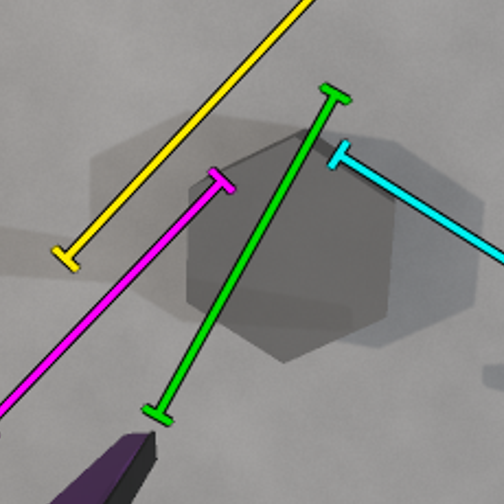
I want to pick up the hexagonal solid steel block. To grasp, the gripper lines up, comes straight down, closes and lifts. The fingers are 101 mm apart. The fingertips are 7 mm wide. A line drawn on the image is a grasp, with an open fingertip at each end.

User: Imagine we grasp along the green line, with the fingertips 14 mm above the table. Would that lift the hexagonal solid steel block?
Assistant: Yes.
